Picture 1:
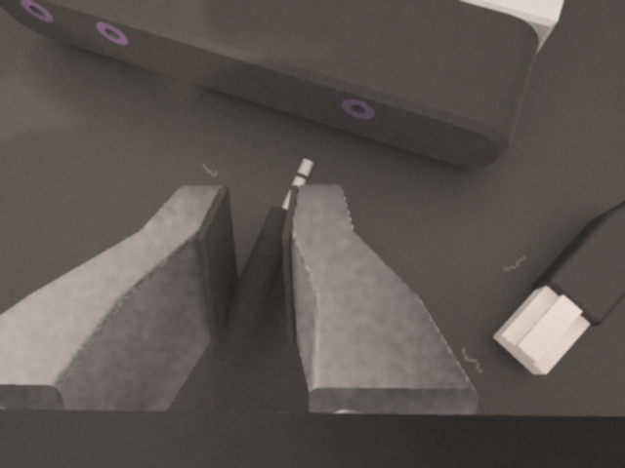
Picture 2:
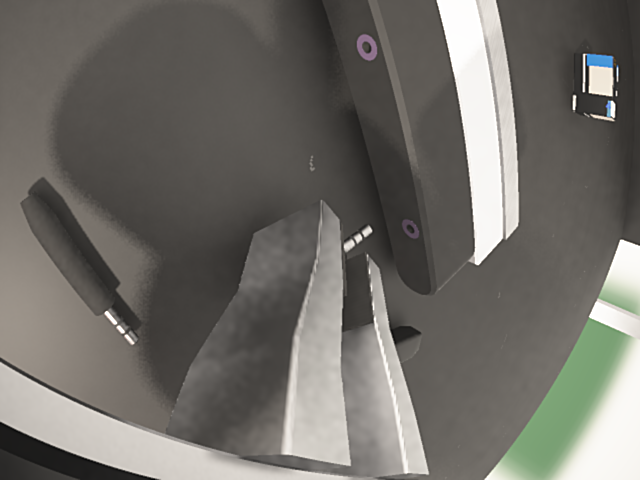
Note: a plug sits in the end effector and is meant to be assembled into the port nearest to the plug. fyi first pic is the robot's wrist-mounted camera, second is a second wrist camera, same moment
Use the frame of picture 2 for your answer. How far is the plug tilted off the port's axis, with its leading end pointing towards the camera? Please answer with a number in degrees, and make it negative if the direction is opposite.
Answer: -4
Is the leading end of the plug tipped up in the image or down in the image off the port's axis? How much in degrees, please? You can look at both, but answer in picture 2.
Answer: up, 2°
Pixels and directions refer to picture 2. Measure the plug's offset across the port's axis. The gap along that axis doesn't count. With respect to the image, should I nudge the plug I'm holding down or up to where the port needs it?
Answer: down
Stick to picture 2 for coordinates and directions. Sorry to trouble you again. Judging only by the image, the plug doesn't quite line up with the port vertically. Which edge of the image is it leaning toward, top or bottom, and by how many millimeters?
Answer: Top, 8.6 mm
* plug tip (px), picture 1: (308, 161)
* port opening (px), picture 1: (358, 109)
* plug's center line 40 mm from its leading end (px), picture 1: (238, 323)
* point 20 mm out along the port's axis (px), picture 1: (328, 188)
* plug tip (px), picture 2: (368, 228)
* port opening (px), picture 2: (410, 228)
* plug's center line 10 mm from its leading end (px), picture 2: (347, 244)
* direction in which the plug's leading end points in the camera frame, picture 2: [0.73, -0.53, 0.43]
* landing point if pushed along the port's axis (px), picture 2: (396, 208)
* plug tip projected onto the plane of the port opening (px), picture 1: (328, 110)
